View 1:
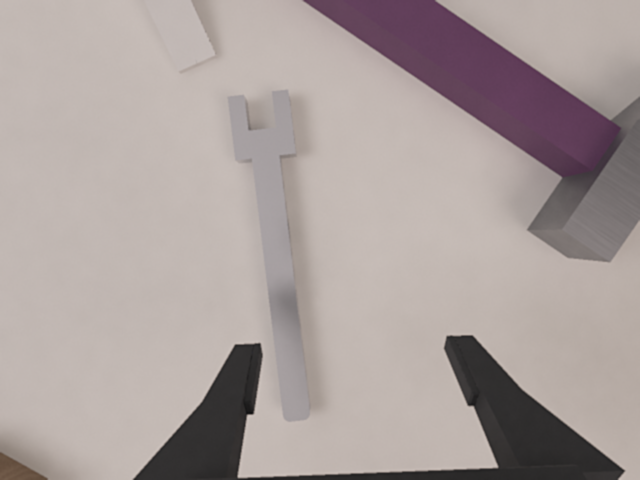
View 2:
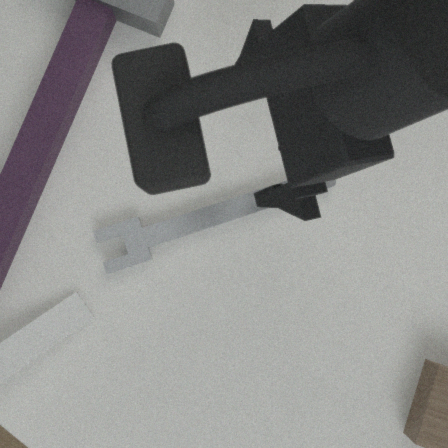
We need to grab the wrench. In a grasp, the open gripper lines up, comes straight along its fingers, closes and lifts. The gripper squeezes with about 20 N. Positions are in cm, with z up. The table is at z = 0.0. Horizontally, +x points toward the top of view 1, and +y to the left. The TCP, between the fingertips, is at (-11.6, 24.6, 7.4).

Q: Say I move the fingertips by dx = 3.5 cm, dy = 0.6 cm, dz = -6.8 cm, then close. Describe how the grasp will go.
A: A finger hits the wrench on the way in.

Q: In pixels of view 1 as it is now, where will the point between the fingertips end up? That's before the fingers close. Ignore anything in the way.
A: (329, 239)

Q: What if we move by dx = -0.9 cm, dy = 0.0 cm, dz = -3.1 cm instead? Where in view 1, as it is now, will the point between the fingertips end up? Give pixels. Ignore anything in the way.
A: (346, 341)

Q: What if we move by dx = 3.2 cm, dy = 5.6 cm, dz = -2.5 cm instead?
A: (213, 250)

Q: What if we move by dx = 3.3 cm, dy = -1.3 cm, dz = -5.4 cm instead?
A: (368, 244)

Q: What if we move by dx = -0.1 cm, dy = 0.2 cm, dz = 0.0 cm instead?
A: (346, 346)
